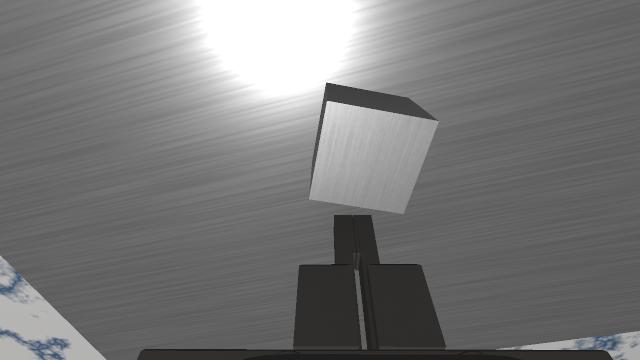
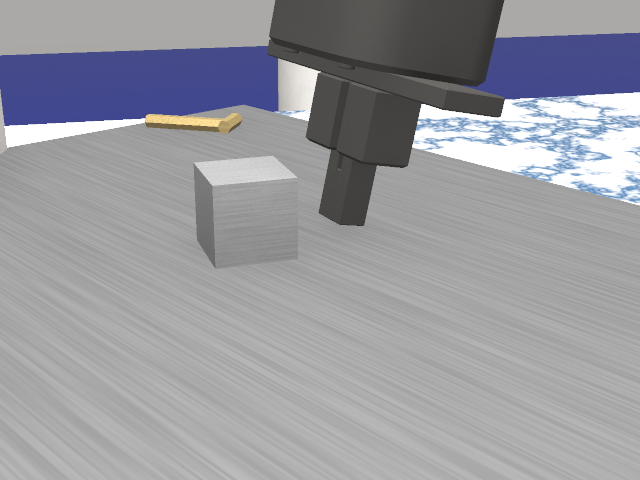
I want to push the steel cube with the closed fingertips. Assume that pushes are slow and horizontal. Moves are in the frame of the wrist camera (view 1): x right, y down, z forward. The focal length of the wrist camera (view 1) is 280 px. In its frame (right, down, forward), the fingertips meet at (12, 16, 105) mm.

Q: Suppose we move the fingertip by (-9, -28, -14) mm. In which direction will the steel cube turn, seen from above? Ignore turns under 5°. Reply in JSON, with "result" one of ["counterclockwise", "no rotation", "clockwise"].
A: {"result": "clockwise"}

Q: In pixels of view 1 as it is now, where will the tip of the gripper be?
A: (330, 144)
